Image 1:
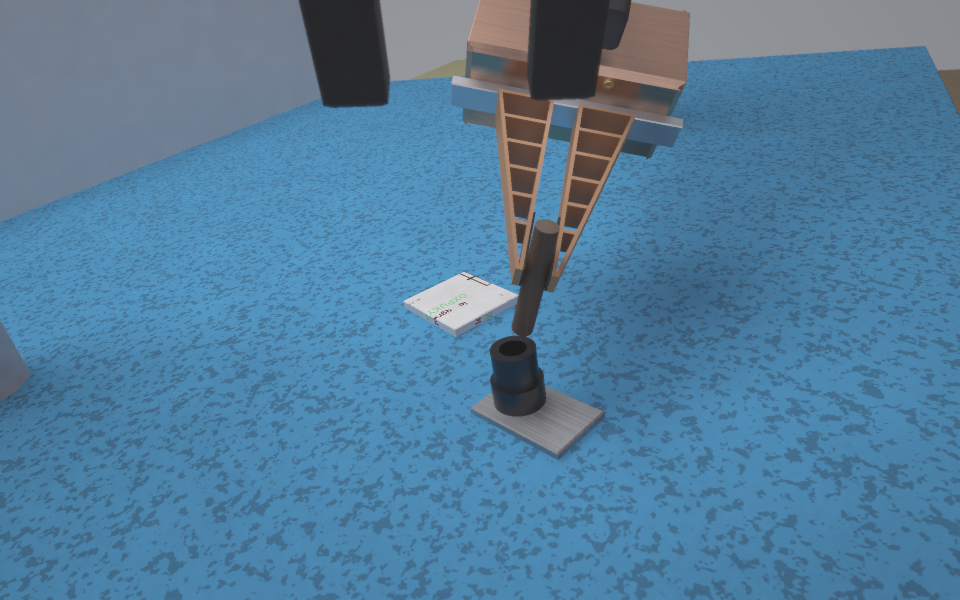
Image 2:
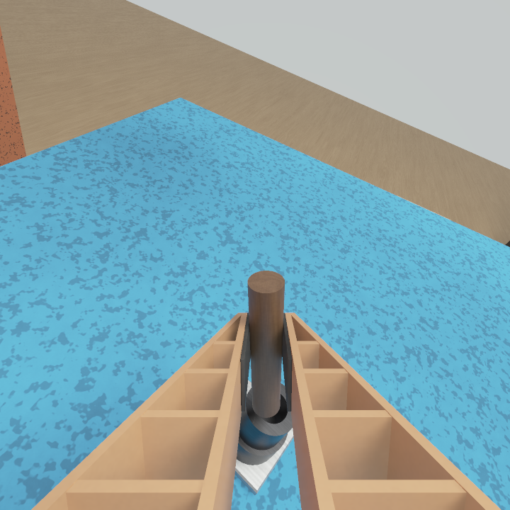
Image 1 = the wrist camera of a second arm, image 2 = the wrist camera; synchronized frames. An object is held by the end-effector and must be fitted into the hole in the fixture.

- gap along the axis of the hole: 8.3 mm
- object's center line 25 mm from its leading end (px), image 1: (532,286)
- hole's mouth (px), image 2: (272,406)
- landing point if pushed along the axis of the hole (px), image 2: (259,413)
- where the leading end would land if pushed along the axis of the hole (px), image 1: (524,343)
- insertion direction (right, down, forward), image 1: [0.14, 0.87, 0.47]
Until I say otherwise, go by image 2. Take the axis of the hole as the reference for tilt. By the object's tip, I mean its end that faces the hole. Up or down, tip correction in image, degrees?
Up 9.7°
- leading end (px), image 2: (266,404)
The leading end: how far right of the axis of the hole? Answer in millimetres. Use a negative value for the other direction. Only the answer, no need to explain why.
-5.0
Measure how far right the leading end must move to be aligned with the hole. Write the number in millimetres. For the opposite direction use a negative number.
5.0
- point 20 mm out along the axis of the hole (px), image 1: (507,310)
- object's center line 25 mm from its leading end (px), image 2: (266,359)
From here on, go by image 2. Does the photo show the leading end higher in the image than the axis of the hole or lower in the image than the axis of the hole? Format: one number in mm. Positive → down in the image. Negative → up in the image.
3.3
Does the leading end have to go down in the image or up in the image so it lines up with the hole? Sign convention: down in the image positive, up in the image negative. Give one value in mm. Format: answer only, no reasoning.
-3.3
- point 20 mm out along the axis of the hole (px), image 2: (289,383)
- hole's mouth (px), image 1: (512,348)
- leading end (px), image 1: (522,328)
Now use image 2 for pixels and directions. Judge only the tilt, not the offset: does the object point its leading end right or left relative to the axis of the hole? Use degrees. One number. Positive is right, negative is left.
17.0
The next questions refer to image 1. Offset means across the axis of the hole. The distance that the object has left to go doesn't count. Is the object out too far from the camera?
Yes
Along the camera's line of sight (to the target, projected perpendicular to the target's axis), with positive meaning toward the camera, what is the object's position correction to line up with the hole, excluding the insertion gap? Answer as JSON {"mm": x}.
{"mm": 2.6}
